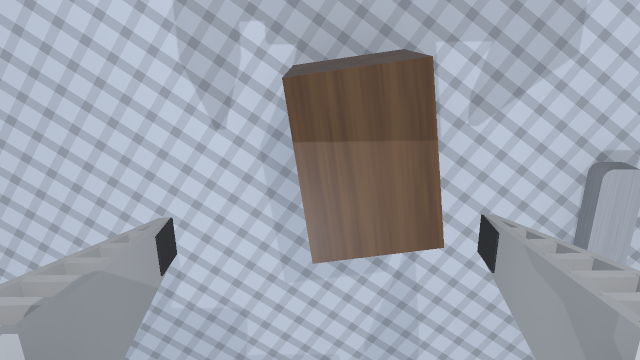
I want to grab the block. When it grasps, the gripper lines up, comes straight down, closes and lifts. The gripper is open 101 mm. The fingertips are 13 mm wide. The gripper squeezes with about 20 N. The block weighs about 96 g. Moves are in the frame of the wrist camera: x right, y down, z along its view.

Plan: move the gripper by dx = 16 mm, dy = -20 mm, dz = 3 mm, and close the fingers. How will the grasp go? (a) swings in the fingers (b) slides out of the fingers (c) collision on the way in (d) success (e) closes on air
d

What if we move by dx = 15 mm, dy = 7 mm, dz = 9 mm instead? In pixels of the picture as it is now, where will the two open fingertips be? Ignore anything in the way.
(226, 251) and (513, 249)

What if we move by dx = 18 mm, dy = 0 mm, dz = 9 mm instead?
(233, 232) and (519, 230)

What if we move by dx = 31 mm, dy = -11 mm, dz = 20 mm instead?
(274, 200) and (542, 197)

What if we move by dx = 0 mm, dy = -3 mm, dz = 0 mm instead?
(175, 227) and (479, 224)
